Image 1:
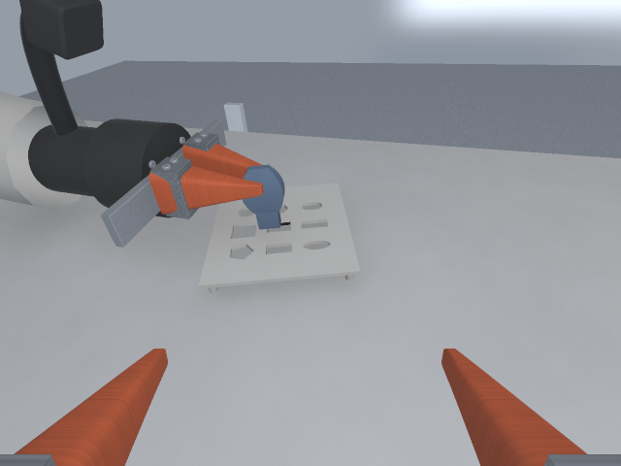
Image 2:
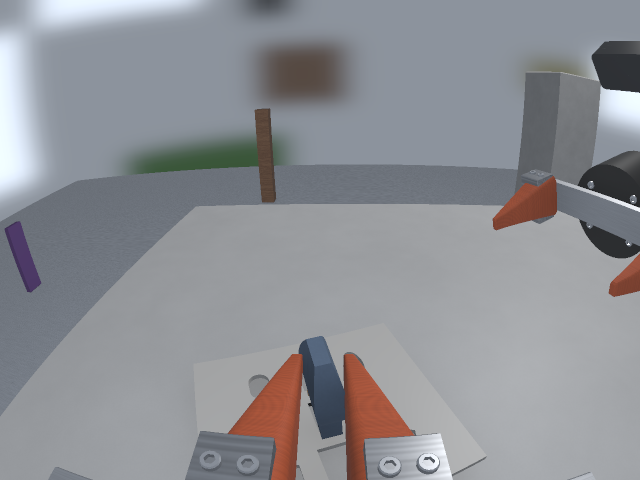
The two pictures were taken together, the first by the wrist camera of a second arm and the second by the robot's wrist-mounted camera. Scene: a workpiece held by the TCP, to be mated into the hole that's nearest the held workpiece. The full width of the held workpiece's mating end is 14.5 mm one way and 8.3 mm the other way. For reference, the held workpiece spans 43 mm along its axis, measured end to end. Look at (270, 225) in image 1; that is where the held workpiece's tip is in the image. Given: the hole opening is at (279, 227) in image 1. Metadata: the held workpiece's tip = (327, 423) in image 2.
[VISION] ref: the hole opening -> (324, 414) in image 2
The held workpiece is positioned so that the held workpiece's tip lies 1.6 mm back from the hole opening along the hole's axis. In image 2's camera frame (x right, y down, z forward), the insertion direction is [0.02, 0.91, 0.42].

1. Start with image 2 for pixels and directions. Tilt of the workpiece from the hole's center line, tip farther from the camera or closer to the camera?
Farther
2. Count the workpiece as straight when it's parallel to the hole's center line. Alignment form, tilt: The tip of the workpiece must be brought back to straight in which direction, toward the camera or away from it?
The tip must be brought back 3° toward the camera.
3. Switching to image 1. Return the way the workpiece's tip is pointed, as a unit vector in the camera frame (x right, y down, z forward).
[0.11, 0.83, 0.55]
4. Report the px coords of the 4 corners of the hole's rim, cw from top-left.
(267, 223), (290, 221), (291, 230), (267, 232)
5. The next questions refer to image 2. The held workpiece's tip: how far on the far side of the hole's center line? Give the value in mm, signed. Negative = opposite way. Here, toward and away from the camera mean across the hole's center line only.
-6
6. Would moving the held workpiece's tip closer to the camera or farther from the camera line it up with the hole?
Farther
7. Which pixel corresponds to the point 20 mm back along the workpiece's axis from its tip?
(323, 394)
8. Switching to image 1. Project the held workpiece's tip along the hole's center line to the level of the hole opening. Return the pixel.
(270, 227)
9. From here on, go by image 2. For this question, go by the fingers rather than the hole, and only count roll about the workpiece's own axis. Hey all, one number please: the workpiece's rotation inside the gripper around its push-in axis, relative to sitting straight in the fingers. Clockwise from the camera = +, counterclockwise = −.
-15°
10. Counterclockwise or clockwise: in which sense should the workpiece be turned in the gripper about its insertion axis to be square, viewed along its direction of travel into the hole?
Clockwise
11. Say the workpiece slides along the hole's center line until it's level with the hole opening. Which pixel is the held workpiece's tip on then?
(327, 425)
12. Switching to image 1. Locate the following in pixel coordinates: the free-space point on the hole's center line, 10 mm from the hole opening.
(277, 215)
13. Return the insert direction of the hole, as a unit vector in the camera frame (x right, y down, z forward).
[0.06, 0.80, 0.60]
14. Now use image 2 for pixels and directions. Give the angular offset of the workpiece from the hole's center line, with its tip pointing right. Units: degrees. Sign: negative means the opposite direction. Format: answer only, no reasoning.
+3
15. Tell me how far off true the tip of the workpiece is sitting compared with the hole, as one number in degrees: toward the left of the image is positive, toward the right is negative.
-3°
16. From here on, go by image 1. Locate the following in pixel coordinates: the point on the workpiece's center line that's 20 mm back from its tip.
(265, 199)
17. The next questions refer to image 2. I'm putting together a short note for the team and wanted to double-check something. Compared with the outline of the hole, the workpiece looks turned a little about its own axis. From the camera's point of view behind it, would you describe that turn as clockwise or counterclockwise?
Clockwise
